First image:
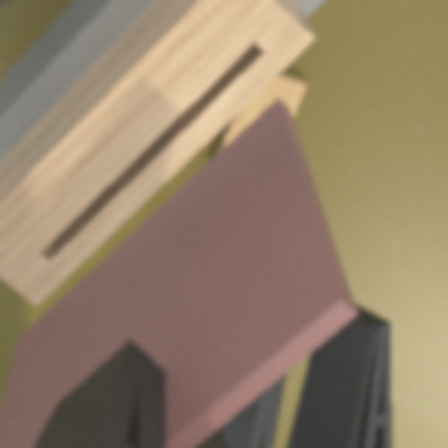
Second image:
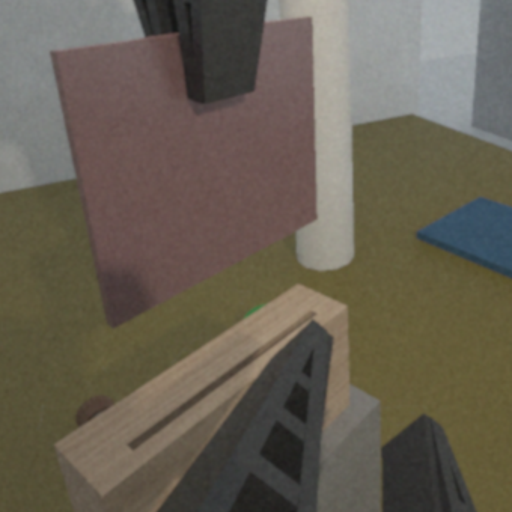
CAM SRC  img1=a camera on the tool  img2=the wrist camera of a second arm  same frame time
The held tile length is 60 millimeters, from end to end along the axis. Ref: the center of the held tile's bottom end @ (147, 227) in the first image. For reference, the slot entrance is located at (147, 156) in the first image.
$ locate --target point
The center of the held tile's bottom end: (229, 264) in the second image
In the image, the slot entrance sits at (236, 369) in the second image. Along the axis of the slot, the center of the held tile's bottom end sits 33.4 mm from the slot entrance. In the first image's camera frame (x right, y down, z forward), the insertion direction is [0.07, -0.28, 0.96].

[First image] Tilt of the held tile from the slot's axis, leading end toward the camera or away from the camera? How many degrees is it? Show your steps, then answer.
Leading end at (147, 227)
30 mm back along its center line: (143, 329)
If it were straight, that would be at (139, 326)
The difference has a component of 2.6 px away from the camera
At about 6.0 px/mm, that's 2.6 / 6.0 = 0.4 mm
Its back end leans asin(0.4 / 30) = 1° that way, so its leading end points toward the camera
Final answer: Toward, 1 deg
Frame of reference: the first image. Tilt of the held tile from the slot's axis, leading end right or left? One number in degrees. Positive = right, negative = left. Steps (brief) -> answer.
Leading end at (147, 227)
30 mm back along its center line: (143, 329)
If it were straight, that would be at (139, 326)
The difference has a component of 4.3 px right
At about 6.9 px/mm, that's 4.3 / 6.9 = 0.6 mm
Its back end leans asin(0.6 / 30) = 1° that way, so its leading end points left
Final answer: -1
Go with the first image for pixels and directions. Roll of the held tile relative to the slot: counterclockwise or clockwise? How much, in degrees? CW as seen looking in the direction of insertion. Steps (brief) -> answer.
Across its leading end, its midline runs from (142, 222) to (152, 231)
Matched to the slot, that would run from (141, 222) to (152, 231)
So it's rolled about 1° clockwise
Final answer: Clockwise, 1 deg
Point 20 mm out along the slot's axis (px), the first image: (143, 199)
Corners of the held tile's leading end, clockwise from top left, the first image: (19, 335), (277, 97), (287, 107), (29, 344)
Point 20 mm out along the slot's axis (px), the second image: (229, 310)
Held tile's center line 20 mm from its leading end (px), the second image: (222, 194)
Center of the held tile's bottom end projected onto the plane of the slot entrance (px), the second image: (241, 365)
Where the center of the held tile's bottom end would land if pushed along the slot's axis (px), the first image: (153, 150)
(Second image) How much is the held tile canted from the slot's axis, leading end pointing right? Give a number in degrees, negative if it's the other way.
-1
